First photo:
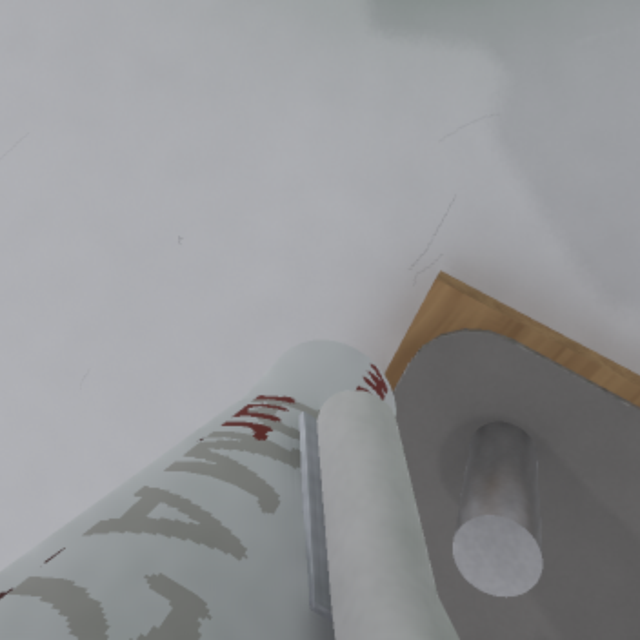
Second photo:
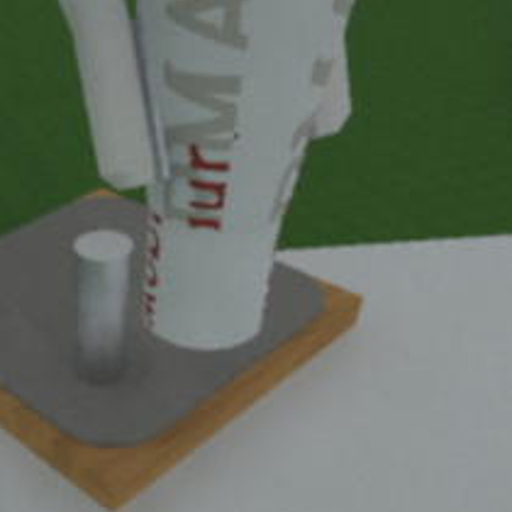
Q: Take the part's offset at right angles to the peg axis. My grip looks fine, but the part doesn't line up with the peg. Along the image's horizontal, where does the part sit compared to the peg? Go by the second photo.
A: To the right of it.
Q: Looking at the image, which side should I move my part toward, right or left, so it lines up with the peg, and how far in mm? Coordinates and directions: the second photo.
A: Left, 15.9 mm
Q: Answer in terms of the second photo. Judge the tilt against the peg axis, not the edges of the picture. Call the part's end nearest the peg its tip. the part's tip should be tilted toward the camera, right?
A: no
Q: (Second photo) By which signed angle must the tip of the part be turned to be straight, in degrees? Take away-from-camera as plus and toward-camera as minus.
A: +3°
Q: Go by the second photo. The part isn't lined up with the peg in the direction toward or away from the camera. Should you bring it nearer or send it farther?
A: Farther
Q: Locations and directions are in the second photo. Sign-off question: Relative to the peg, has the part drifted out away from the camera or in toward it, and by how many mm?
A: In toward the camera, 20.4 mm
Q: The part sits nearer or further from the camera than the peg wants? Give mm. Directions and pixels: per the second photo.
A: Nearer, 20.4 mm.
